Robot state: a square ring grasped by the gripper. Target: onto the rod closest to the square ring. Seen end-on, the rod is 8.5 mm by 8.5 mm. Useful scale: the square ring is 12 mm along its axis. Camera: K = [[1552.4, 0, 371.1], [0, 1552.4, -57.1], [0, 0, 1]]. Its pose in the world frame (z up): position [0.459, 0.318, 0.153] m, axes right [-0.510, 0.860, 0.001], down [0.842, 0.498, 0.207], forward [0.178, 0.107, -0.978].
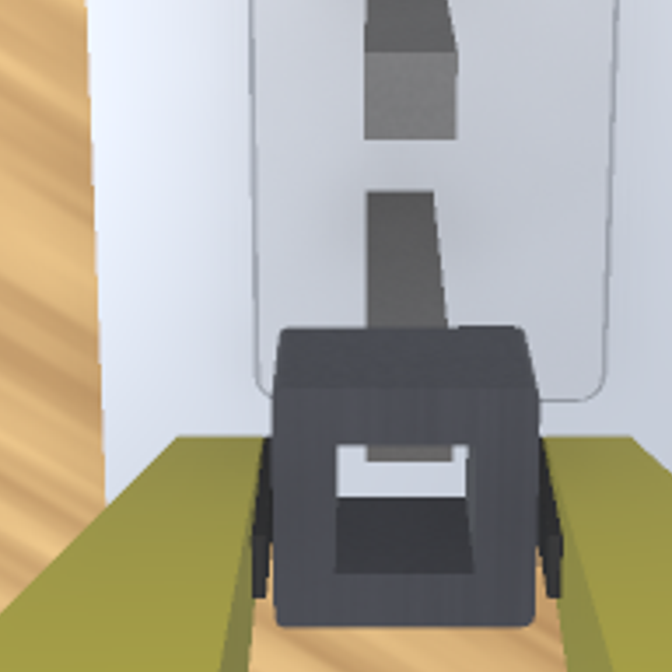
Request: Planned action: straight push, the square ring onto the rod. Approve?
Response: Yes. It's lined up and straight, so guide it straight on.
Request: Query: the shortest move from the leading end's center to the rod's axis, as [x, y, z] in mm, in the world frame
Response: [-0.1, 0.9, 0.0]
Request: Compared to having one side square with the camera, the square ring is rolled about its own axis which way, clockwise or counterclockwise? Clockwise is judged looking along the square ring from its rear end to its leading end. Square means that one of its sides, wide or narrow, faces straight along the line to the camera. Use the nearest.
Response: clockwise
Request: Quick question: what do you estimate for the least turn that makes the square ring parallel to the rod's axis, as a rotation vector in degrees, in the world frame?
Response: [0, 0, 0]
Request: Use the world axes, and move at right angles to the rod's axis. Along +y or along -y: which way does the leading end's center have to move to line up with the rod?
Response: +y
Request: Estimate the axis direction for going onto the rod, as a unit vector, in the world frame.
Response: [0.00, 0.00, -1.00]
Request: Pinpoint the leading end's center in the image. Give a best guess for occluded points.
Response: (401, 438)
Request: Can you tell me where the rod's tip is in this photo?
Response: (409, 421)
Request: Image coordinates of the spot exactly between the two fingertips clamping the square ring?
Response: (403, 462)
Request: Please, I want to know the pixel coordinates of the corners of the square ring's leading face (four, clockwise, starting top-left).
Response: (278, 325), (526, 324), (521, 547), (281, 548)
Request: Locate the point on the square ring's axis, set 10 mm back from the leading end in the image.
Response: (404, 497)
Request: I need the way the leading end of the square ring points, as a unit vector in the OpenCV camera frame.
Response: [-0.01, -0.21, 0.98]
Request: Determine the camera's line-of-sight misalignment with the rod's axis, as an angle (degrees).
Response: 29 degrees
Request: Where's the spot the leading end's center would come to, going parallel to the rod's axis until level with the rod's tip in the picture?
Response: (401, 418)
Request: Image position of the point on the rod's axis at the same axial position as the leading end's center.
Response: (410, 441)
